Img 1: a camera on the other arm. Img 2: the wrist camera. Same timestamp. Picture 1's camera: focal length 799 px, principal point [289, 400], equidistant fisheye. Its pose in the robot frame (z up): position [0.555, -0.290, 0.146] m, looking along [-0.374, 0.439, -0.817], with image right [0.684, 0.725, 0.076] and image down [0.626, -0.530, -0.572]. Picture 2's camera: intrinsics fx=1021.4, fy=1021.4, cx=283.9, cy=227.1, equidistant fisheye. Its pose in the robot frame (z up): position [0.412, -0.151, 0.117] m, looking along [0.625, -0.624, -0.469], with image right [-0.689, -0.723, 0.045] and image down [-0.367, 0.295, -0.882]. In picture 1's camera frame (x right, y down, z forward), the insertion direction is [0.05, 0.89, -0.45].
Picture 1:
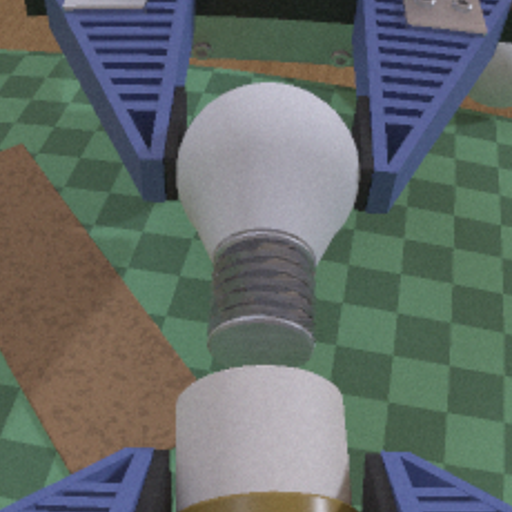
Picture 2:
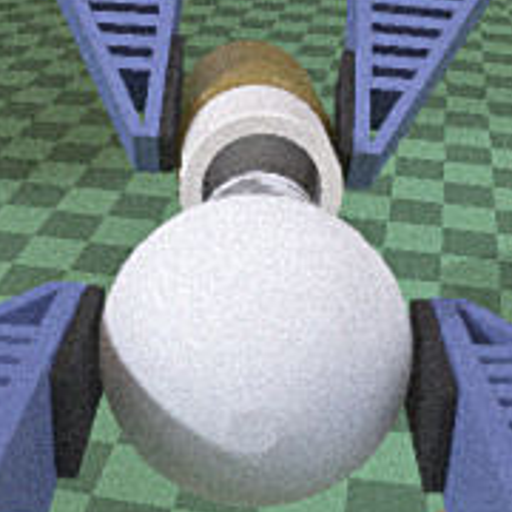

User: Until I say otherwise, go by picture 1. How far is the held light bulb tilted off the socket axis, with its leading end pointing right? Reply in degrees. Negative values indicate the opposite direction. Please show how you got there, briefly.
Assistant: Leading end at [260, 350]
50 mm back along its center line: [270, 123]
If it were straight, that would be at [252, 122]
The difference has a component of 18.0 px right
At about 5.33 px/mm, that's 18.0 / 5.33 = 3.4 mm
Its tail end leans asin(3.4 / 50) = 4° that way, so its leading end points left
Final answer: -4

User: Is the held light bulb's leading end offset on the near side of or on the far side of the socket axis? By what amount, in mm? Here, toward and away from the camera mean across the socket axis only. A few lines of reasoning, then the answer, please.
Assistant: Picture 1: leading end at [260, 350], socket at [259, 405]
Picture 2: leading end at [260, 228], socket at [261, 191]
Let g be the gap along the axis, d the offset away from picture 1's camera, and s the offset to the right in picture 1
s ≈ 0.5 mm
In picture 1 it looks 8.3 mm out along the axis: 0.89 g - 0.45 d = 8.3
In picture 2 it looks 4.9 mm out along the axis: 0.32 g + 0.92 d - 0.24 s = 4.9
Solving: g = 10.3 mm, d = 1.9 mm
Final answer: 1.9 mm to the far side

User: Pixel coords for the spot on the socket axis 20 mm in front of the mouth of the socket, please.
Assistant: [254, 290]

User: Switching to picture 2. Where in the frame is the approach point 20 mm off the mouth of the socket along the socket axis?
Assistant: [270, 241]

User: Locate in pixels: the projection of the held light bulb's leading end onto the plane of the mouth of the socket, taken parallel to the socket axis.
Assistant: [256, 203]

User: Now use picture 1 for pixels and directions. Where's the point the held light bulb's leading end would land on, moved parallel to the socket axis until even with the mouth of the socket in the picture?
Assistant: [263, 410]

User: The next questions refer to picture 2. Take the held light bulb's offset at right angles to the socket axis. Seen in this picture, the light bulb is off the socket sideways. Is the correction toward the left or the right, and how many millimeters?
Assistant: Toward the right, 1.0 mm

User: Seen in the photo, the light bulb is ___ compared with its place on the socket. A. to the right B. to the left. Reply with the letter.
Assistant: B
